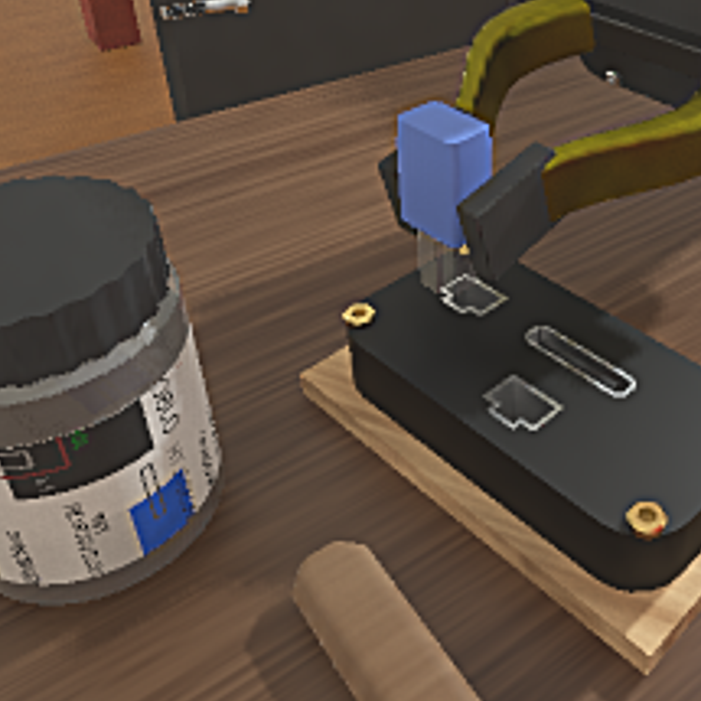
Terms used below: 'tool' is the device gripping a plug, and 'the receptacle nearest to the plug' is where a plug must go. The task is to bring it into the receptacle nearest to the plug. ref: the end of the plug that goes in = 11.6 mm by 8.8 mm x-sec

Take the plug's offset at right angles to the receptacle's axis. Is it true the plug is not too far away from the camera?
Yes
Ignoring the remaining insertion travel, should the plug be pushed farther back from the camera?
Yes.
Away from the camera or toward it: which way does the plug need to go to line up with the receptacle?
away
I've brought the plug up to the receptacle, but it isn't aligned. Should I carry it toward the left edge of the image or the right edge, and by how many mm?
The right edge, 5.6 mm
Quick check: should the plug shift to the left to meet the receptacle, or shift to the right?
It should shift to the right.
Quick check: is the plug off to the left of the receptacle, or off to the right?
It's off to the left.
